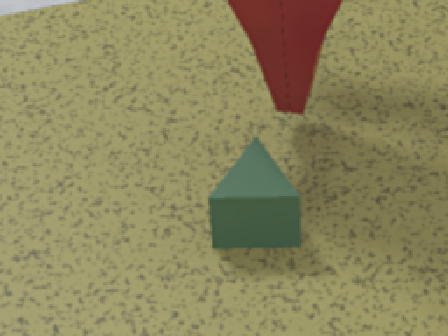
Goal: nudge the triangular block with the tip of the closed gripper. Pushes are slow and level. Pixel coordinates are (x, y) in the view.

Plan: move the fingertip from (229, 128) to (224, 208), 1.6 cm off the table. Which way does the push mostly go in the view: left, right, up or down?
down

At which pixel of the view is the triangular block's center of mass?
(256, 201)

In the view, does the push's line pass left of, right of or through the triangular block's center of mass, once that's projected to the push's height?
Left of it

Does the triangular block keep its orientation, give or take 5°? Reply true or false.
false
